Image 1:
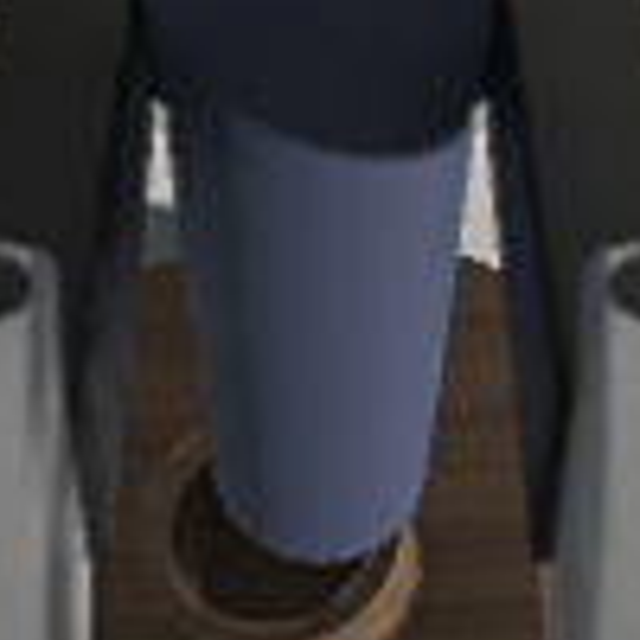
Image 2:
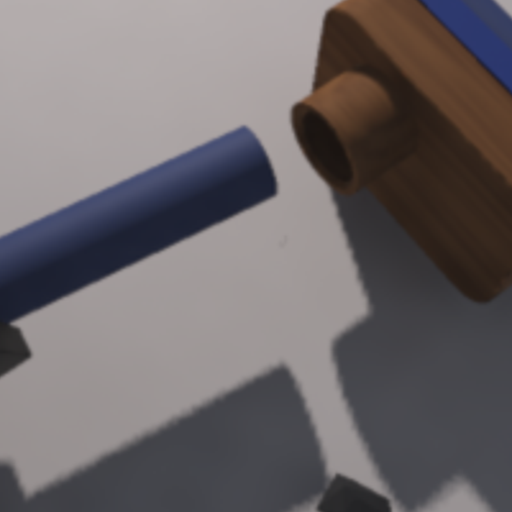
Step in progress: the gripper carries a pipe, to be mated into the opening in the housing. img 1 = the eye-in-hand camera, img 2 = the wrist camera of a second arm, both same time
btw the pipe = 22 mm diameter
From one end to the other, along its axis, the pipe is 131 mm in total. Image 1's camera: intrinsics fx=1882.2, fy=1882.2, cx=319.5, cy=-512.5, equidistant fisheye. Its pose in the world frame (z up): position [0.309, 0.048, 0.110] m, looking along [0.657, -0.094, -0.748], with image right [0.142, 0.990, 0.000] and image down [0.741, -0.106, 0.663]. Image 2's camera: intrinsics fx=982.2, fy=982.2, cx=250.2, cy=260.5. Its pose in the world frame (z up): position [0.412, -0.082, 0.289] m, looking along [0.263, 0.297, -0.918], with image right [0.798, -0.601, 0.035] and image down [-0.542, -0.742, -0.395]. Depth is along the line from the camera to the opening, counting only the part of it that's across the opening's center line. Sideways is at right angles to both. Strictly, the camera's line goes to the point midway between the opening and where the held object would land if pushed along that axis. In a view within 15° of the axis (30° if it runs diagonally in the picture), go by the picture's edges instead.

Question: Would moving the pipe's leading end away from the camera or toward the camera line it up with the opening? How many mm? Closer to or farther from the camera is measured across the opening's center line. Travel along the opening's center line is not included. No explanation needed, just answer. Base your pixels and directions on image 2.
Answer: toward, 4.5 mm
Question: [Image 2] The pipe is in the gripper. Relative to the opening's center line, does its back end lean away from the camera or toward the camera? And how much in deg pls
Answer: away, 3 degrees
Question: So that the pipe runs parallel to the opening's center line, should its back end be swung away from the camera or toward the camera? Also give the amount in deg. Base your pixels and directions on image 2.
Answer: toward, 3 degrees
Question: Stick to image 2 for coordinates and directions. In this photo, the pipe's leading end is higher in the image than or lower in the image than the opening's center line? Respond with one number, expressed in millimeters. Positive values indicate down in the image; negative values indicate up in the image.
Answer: -7.2
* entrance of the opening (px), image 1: x=267, y=525
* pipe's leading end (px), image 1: x=319, y=465
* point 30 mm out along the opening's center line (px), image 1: x=217, y=441
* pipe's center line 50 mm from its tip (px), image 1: x=319, y=276
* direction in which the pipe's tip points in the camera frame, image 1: [0.00, 0.75, 0.66]
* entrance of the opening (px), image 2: x=323, y=149
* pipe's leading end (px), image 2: x=258, y=161
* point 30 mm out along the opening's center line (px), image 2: x=238, y=205
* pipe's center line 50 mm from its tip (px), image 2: x=98, y=236
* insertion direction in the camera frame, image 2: [0.80, -0.54, 0.26]
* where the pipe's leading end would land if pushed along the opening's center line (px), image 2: x=304, y=131
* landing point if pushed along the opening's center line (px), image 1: x=341, y=510
